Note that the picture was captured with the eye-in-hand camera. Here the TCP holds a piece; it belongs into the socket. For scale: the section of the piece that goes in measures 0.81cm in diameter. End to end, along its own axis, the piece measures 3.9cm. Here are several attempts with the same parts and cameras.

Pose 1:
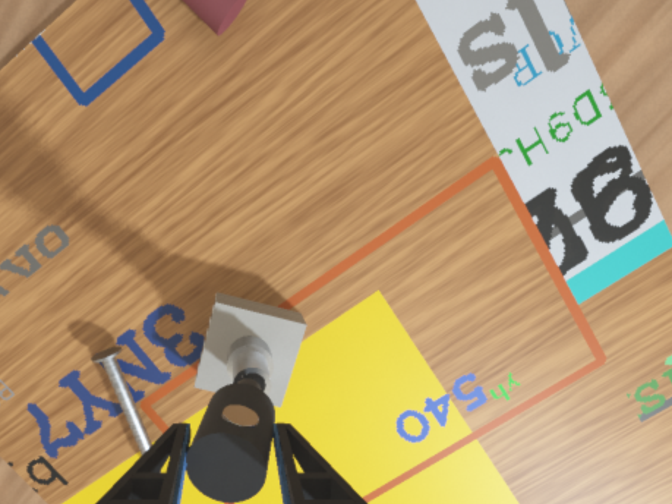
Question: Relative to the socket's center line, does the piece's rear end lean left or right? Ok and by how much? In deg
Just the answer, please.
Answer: 10° left
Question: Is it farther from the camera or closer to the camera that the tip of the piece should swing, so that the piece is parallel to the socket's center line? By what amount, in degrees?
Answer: 2° farther
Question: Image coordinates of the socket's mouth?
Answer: (252, 385)
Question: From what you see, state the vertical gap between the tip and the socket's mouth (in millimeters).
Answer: 3.6

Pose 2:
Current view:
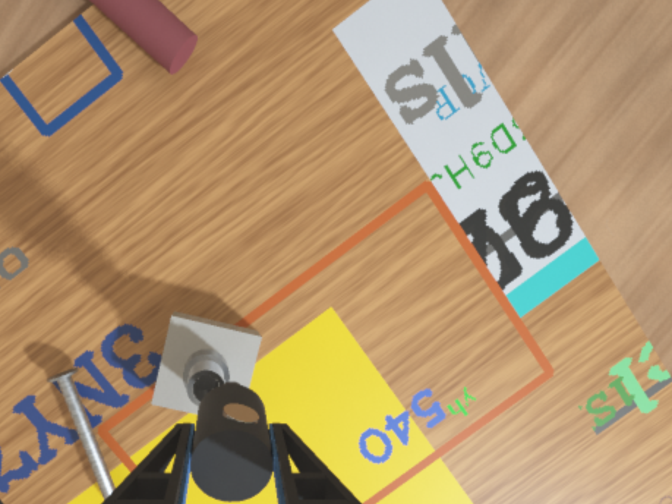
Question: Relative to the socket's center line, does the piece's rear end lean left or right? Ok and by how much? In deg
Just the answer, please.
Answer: 3° left
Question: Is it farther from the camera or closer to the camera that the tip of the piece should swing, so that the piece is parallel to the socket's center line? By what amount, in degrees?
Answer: 9° farther
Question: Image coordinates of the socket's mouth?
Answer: (206, 389)
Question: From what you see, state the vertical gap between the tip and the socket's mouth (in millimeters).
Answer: 2.8

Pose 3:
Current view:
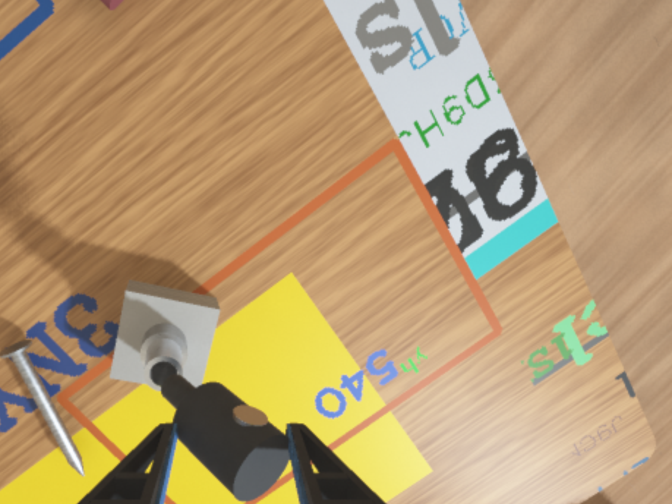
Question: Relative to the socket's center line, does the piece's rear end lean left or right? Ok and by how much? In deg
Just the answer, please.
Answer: 33° right
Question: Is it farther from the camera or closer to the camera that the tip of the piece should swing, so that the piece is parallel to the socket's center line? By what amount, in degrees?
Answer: 10° farther
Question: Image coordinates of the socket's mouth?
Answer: (163, 374)
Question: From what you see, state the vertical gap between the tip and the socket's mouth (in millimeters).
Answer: 9.3

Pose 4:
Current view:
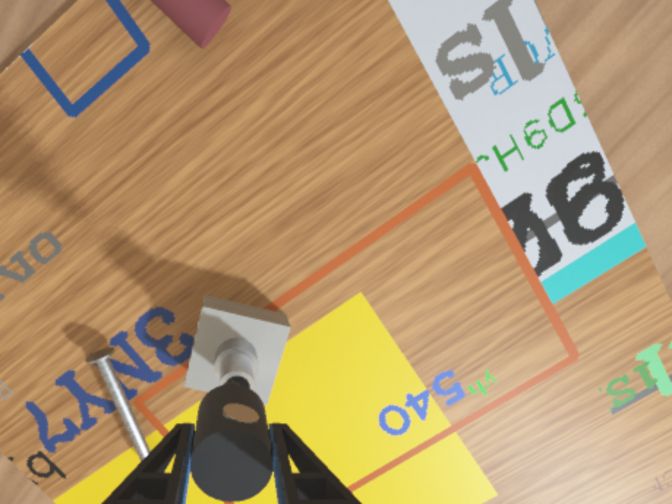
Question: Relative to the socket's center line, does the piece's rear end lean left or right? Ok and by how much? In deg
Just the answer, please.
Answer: 0°
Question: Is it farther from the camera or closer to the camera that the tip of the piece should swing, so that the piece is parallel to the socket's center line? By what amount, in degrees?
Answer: 2° closer
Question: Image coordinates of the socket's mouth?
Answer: (237, 387)
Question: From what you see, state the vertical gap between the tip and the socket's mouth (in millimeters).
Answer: 10.6

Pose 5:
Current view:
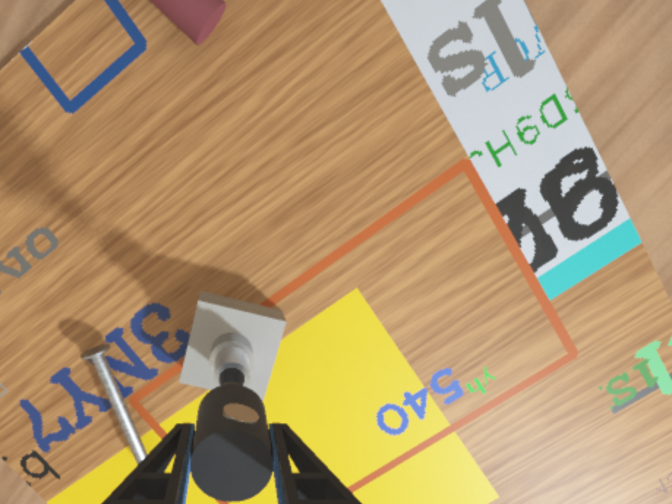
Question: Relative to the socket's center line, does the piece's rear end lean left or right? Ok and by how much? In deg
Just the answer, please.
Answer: 0°
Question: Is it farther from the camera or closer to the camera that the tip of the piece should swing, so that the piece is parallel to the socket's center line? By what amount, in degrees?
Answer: 0°
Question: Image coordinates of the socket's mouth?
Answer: (231, 379)
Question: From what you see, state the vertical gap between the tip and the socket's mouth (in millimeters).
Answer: 10.3

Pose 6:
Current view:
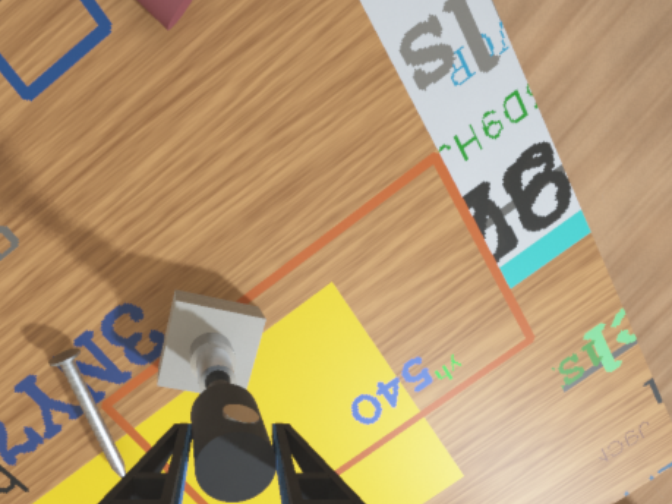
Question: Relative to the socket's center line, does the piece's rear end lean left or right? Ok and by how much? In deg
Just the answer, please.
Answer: 0°
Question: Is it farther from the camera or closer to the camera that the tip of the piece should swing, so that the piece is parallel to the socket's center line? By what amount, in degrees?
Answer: 0°
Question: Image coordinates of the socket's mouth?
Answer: (217, 382)
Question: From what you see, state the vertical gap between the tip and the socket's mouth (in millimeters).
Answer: 6.1

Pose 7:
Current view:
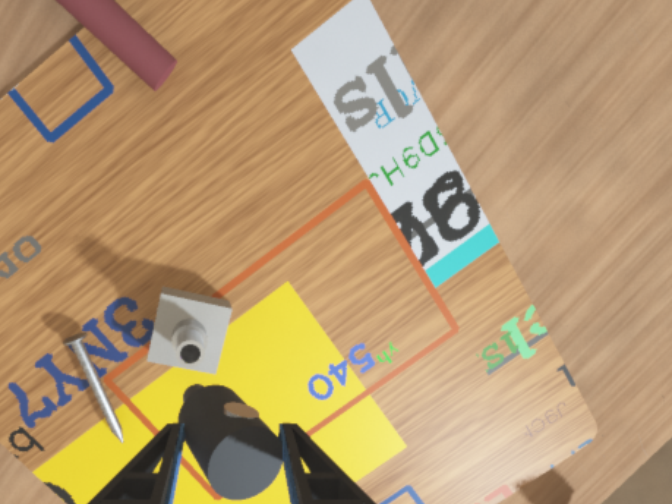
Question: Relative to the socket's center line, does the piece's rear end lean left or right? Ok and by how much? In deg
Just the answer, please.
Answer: 16° right
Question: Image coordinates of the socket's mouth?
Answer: (190, 353)
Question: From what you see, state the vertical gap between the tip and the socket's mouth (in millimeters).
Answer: 55.4

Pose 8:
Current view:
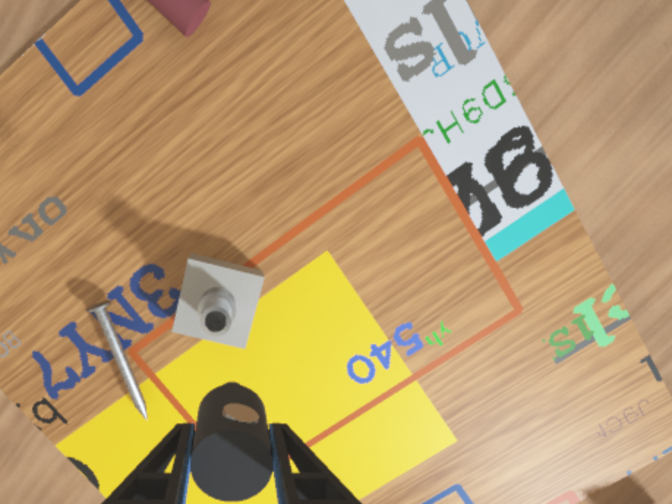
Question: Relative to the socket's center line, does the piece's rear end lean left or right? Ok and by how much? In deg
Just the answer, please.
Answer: 0°
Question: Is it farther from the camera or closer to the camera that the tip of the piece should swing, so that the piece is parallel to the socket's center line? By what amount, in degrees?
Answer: 0°
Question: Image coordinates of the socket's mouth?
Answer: (215, 321)
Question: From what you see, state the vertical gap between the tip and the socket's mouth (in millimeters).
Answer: 42.1
